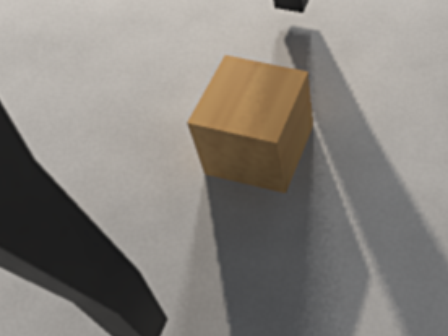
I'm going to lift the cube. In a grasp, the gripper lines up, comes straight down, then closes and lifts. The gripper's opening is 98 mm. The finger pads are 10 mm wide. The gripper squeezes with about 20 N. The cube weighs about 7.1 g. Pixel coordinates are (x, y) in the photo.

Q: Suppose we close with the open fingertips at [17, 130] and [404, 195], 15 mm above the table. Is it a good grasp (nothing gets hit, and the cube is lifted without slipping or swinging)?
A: No
